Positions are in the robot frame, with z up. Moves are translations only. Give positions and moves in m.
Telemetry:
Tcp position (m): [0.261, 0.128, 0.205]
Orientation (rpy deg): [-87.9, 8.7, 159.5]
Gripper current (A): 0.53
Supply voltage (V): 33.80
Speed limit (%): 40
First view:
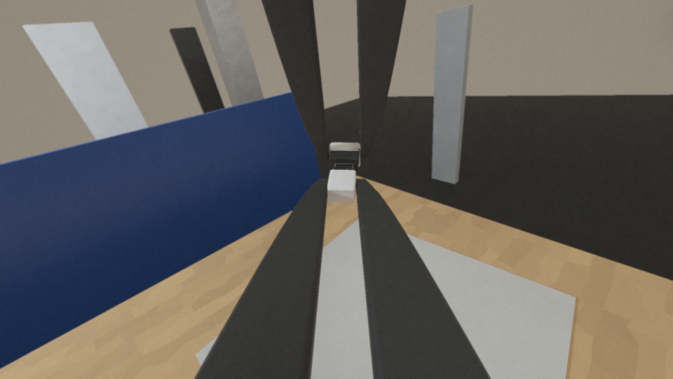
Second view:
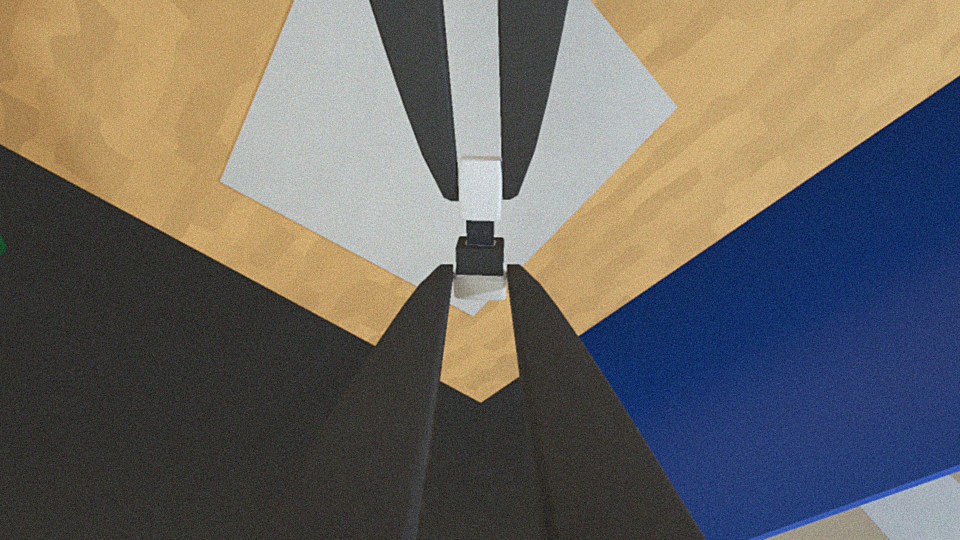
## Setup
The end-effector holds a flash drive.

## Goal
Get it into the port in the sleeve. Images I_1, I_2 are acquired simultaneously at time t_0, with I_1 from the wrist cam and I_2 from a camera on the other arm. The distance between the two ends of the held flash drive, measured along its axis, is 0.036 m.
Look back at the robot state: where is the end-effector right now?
[0.261, 0.128, 0.205]
